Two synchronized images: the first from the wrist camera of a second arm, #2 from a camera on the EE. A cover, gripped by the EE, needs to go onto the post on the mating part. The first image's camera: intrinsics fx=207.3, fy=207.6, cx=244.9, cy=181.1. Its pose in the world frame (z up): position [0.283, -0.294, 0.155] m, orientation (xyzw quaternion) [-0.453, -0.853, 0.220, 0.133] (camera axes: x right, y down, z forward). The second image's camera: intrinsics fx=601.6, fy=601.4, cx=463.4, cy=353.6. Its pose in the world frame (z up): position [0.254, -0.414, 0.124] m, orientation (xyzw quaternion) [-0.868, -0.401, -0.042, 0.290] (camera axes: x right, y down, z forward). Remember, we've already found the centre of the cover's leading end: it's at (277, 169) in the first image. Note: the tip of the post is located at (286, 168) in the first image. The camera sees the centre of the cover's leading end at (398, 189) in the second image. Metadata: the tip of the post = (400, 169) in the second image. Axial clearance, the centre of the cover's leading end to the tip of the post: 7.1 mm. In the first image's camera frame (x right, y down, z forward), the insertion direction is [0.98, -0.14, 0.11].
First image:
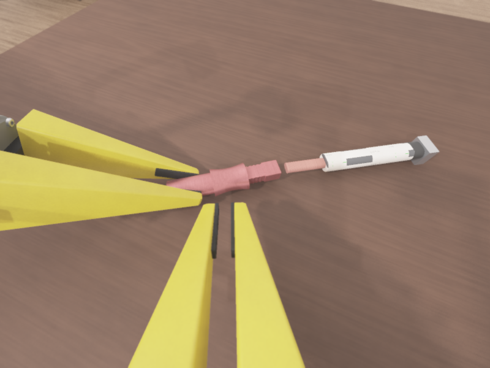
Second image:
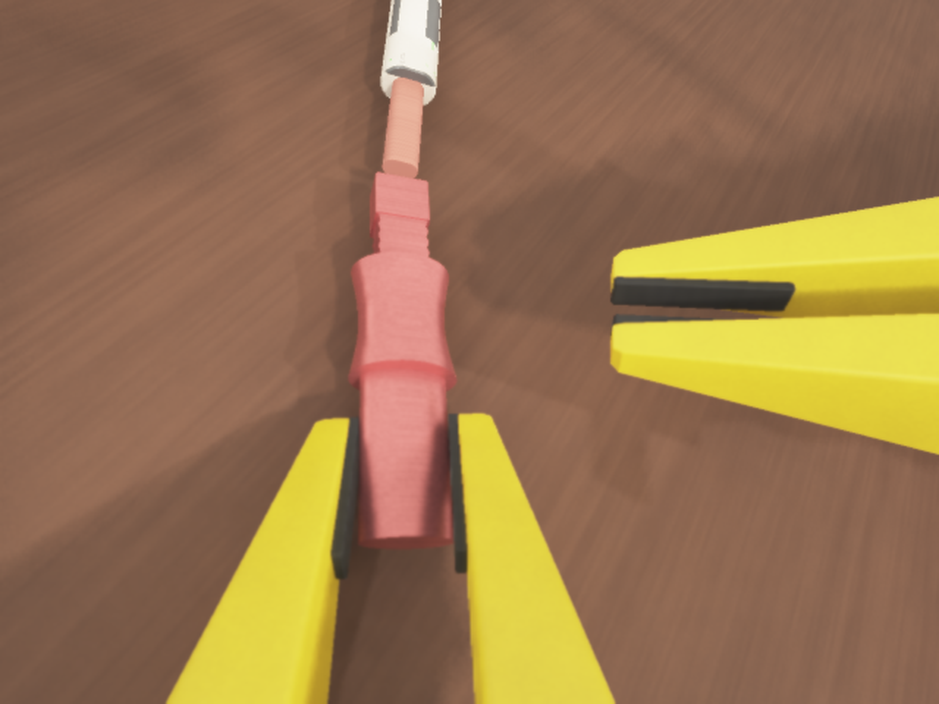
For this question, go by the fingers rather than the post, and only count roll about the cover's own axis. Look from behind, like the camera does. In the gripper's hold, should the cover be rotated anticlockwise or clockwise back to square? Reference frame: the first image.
It should be rotated anticlockwise by 16 degrees.

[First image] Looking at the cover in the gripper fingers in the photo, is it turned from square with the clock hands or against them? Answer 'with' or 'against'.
with

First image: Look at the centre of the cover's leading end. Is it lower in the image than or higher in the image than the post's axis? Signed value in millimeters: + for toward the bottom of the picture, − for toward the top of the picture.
0

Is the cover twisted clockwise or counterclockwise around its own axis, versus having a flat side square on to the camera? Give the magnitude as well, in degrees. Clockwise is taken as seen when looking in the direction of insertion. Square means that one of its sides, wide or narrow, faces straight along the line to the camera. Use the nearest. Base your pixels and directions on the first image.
Can't tell exactly from this view: somewhere between 26° counterclockwise and 56° counterclockwise. I'd look again from closer, or from another side.

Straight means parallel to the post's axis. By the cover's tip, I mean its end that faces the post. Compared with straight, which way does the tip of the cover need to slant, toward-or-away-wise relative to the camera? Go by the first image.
Toward the camera

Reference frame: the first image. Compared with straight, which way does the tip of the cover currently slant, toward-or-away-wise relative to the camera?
Away from the camera
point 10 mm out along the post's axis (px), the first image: (274, 169)
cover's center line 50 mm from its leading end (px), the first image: (218, 181)
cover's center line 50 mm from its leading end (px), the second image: (402, 359)
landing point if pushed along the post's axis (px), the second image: (400, 169)
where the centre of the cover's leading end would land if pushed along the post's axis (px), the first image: (286, 168)
